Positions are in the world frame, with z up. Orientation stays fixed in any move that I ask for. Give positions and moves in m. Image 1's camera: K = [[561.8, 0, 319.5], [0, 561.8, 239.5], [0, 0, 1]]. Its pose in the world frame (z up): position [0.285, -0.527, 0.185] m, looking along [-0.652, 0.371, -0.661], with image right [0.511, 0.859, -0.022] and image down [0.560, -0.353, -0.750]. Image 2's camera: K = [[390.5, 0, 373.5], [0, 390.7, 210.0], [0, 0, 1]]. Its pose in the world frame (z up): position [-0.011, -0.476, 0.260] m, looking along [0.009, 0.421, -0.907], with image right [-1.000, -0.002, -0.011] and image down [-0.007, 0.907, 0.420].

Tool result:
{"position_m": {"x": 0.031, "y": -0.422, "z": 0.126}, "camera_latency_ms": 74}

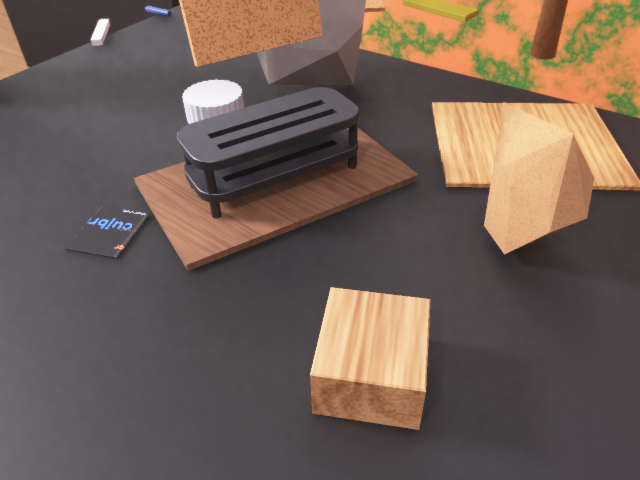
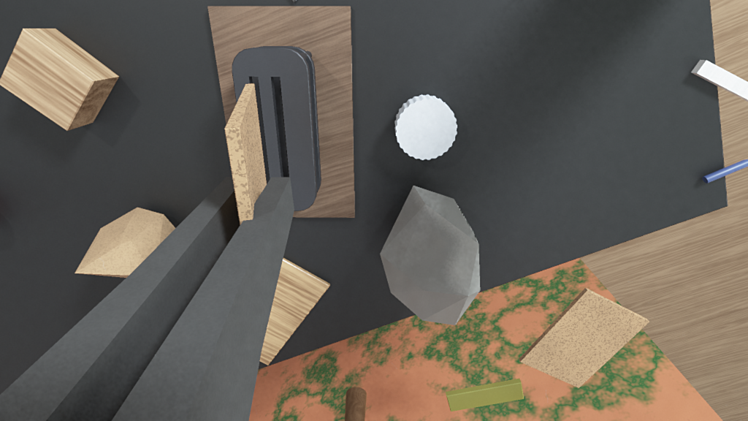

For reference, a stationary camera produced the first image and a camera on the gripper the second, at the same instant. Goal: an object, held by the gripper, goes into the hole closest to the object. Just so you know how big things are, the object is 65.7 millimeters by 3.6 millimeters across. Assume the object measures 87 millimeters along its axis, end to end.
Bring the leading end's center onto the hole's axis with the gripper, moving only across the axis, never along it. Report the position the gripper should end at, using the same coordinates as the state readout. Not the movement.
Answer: {"x": 0.029, "y": -0.420, "z": 0.126}
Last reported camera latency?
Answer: 74 ms
